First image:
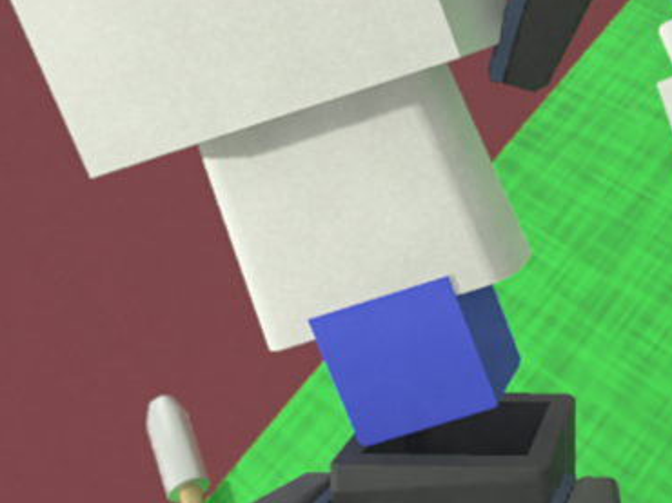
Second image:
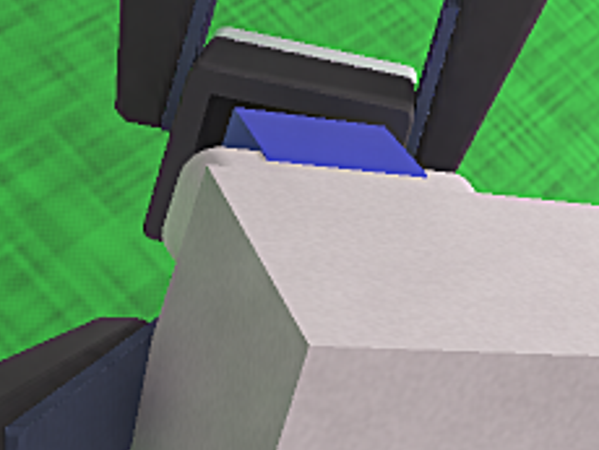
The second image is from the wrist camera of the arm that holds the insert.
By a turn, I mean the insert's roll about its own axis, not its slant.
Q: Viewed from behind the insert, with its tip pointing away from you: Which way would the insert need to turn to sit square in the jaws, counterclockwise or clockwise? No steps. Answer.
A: counterclockwise
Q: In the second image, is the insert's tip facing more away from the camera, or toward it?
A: away
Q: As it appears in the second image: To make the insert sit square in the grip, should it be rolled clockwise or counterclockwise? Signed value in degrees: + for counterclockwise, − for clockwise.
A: 19
